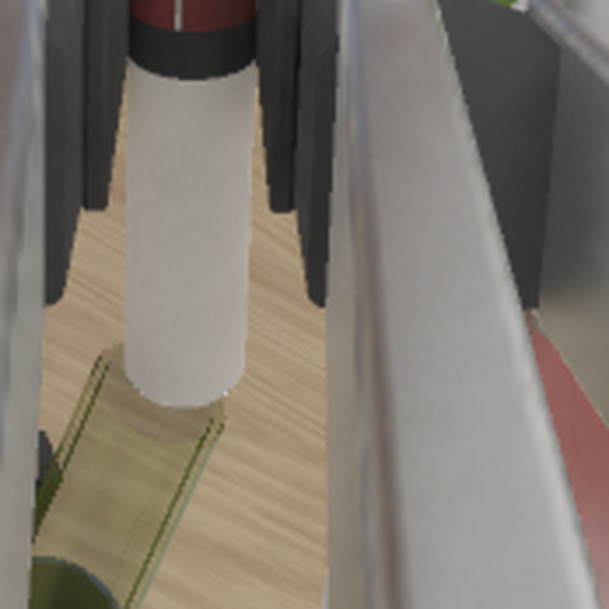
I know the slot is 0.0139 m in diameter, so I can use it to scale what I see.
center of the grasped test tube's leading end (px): [184, 368]
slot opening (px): [158, 394]
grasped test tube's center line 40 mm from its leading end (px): [193, 22]
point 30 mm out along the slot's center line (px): [256, 175]
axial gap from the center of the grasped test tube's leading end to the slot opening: 10 mm
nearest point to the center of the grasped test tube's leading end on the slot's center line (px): [190, 324]
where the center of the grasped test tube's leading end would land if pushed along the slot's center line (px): [151, 442]

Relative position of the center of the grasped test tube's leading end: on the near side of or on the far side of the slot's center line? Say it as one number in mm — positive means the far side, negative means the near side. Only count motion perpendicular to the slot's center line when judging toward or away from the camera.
-7

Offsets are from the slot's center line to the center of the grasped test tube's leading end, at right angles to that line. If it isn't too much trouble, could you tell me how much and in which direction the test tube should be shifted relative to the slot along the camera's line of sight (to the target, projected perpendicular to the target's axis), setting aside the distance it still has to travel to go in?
7 mm away from the camera

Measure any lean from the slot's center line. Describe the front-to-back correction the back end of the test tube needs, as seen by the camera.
Leaning away from the camera

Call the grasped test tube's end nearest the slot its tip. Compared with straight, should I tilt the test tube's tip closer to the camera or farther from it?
Closer to the camera.

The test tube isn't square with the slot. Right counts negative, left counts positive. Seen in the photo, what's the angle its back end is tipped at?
19.6°

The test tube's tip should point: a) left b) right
a
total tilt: 20.1°
